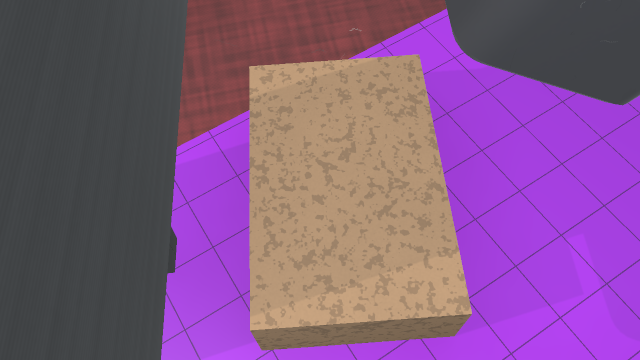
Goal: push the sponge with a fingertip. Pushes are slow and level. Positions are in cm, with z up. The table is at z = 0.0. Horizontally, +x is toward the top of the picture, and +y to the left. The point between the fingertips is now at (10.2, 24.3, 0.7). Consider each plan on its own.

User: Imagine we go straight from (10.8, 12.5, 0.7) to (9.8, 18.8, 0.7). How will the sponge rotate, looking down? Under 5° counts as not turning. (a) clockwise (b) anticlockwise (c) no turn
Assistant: a

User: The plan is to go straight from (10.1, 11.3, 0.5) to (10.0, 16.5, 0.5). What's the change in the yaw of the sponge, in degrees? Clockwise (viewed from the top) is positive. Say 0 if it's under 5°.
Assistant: 9

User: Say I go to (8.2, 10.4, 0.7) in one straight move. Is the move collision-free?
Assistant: No

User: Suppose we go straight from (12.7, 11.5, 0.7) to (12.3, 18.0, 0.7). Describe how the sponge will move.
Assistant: It slides along with almost no turn.

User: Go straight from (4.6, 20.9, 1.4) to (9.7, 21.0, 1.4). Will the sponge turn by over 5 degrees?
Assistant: Yes.
